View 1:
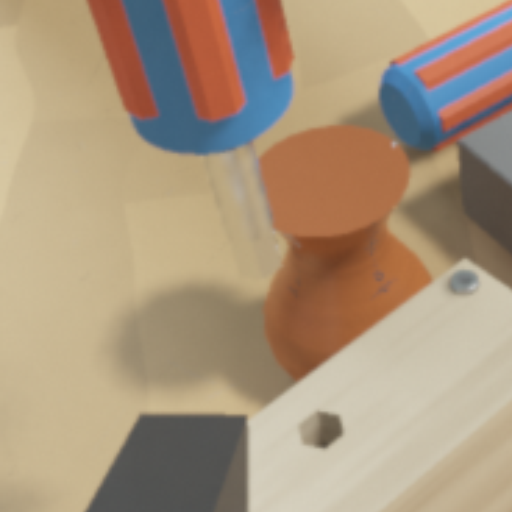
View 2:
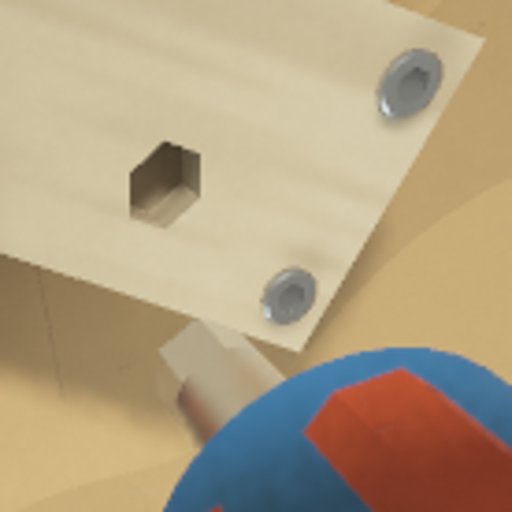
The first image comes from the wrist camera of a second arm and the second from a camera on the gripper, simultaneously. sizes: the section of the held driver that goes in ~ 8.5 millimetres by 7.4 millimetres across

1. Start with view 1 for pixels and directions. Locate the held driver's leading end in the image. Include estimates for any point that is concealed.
(259, 264)
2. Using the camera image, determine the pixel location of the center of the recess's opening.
(321, 429)
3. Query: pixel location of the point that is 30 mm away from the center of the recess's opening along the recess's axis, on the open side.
(297, 321)
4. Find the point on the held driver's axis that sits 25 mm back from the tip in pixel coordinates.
(229, 158)
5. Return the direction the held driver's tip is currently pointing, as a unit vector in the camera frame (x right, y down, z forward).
[0.09, 0.74, 0.66]
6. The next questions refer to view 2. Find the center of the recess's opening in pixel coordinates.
(164, 186)
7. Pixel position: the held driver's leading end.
(196, 361)
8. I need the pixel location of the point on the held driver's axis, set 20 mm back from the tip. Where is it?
(258, 439)
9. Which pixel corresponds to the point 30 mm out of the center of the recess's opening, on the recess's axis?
(226, 246)
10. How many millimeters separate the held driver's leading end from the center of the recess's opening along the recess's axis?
38 mm
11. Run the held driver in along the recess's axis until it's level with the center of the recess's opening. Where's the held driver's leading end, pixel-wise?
(128, 263)
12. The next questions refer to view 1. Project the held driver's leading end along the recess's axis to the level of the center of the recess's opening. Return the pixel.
(292, 404)
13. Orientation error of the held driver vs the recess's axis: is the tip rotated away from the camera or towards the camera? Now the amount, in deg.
1.2° away
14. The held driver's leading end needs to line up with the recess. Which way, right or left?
right
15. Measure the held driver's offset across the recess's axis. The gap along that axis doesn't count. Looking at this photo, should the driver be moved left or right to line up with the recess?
It should be moved right.
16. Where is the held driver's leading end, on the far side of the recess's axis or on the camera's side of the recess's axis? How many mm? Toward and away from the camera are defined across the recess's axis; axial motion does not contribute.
8 mm to the far side
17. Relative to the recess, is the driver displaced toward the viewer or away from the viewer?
Away from the viewer
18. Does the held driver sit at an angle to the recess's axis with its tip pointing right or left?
right
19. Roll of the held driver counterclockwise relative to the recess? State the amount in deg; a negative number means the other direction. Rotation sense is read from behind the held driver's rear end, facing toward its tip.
0.0
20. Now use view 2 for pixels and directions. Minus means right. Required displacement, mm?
-2 mm
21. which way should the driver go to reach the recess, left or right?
right
